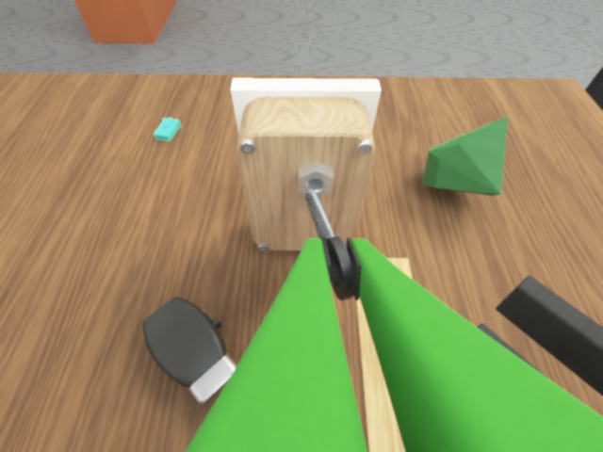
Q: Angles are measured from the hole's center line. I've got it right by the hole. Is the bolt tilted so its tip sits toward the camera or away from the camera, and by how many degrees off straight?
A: Tip away from the camera, 2°
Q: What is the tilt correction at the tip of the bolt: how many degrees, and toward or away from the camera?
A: 2° toward the camera
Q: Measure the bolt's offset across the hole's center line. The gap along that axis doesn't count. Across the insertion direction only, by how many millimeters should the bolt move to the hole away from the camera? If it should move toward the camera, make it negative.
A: -4.3 mm
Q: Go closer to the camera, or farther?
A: Closer.
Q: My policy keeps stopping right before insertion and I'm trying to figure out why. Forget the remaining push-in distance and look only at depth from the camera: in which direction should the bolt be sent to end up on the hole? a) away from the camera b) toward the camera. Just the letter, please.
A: b
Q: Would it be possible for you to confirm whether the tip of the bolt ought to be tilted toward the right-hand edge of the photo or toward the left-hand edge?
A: It ought to be tilted toward the right-hand edge.
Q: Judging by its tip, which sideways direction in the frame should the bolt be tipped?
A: Right
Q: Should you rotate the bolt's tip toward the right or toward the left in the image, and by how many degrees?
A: Toward the right, 14°
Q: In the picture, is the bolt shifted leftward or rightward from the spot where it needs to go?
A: It's shifted leftward.
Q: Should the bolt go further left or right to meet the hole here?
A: right
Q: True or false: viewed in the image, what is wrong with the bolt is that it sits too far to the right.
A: False
